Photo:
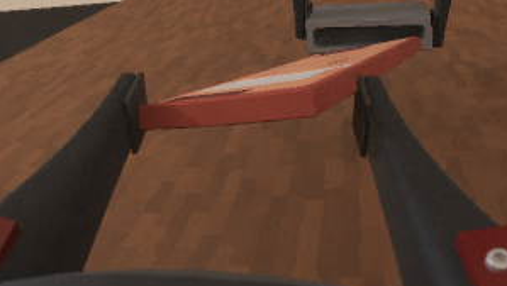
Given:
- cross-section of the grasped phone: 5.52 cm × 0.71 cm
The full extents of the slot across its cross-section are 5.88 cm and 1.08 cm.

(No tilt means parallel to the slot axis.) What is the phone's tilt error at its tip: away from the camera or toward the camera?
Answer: The tip is off by 8° away from the camera.

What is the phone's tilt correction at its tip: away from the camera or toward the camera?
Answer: The tip needs 8° toward the camera.

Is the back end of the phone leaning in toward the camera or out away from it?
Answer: toward

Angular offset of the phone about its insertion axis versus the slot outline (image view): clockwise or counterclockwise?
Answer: counterclockwise

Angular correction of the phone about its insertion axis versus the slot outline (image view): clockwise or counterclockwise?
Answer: clockwise

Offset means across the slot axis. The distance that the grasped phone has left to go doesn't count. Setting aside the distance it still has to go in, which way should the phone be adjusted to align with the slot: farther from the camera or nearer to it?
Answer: Nearer

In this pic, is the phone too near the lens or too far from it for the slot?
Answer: Too far

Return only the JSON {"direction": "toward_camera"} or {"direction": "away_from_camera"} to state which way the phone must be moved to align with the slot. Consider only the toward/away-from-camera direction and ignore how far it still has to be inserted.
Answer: {"direction": "toward_camera"}

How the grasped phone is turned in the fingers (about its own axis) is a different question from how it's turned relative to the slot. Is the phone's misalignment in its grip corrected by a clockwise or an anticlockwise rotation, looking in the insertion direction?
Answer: Clockwise

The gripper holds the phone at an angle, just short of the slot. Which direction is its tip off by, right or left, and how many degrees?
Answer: Right, 15 degrees

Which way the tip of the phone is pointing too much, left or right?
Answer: It points too much to the right.
